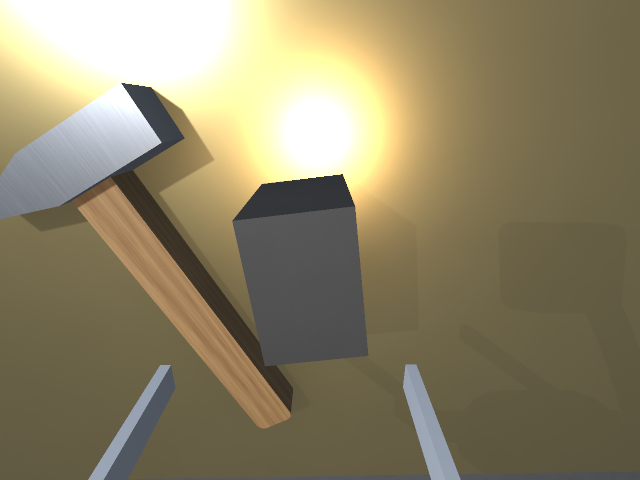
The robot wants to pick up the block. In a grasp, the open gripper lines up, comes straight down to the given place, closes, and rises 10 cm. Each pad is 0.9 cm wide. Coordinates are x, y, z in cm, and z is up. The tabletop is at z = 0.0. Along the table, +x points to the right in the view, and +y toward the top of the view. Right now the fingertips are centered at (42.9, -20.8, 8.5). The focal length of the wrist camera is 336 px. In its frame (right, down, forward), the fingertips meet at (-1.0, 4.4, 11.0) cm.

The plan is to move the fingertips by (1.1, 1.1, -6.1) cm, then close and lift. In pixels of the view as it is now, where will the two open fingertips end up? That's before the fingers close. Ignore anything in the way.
(244, 264) and (398, 263)

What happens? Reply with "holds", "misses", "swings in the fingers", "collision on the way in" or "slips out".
holds

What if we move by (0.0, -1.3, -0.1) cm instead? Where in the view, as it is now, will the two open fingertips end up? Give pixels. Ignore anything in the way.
(180, 403) and (399, 402)

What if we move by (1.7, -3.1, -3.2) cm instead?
(251, 377) and (418, 376)

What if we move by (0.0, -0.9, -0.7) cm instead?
(186, 381) and (396, 380)

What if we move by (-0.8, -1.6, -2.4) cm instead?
(183, 362) and (366, 361)
